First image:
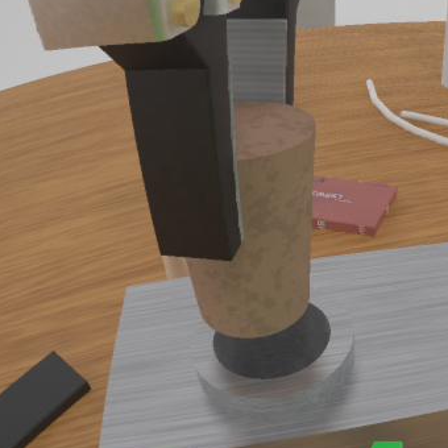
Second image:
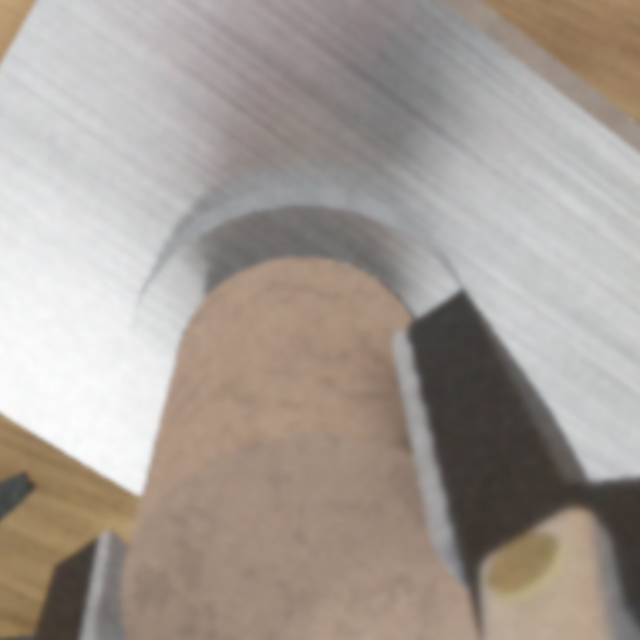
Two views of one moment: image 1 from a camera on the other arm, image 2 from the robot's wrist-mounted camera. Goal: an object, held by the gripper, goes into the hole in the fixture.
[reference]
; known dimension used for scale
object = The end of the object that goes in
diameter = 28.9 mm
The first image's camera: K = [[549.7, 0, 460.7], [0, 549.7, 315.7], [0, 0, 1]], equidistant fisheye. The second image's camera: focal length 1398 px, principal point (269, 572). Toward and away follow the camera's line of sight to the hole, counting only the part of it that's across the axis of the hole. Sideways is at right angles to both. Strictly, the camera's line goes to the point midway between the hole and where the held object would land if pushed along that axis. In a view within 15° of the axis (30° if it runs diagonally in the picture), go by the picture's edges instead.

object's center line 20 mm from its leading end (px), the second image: (305, 469)
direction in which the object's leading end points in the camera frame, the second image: [-0.01, -0.54, 0.84]
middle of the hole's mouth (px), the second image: (302, 384)
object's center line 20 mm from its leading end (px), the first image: (245, 226)
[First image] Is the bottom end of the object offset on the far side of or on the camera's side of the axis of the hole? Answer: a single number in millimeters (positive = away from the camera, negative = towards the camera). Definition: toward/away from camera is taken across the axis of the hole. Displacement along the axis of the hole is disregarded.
+3.6
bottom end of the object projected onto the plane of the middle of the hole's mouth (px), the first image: (259, 326)
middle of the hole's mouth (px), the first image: (271, 334)
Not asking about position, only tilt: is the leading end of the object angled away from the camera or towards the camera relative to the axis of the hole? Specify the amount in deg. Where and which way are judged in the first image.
1° away
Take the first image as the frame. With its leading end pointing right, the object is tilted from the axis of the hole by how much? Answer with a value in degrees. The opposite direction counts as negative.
-2
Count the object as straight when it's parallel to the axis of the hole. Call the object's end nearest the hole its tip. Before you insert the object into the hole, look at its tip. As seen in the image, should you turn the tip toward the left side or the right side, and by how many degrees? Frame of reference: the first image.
The right side, 2 degrees
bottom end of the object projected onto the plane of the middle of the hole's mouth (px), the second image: (300, 347)
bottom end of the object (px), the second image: (300, 378)
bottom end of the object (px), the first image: (254, 299)
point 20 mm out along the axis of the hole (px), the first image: (259, 267)
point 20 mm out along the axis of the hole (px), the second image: (302, 462)
